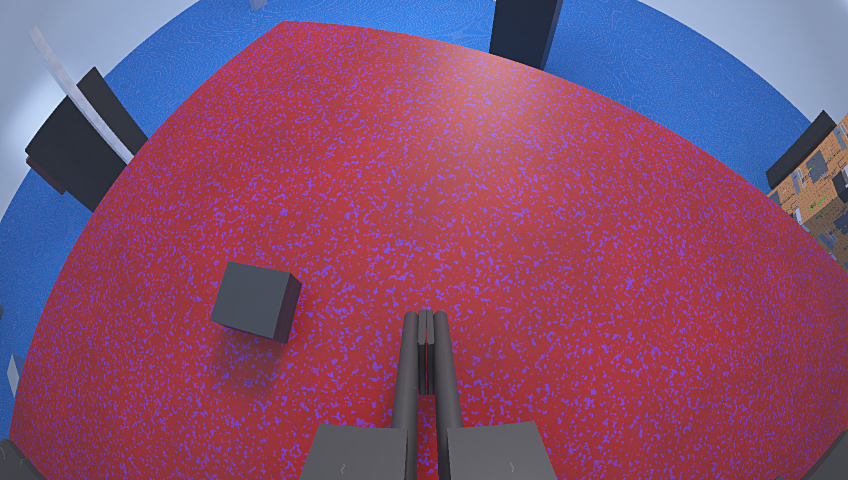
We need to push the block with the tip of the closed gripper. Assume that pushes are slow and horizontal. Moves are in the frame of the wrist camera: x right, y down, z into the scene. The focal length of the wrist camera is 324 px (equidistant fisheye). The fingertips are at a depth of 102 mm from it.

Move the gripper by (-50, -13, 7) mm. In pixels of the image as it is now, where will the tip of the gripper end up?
(286, 287)

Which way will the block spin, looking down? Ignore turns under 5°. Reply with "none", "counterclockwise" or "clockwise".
counterclockwise
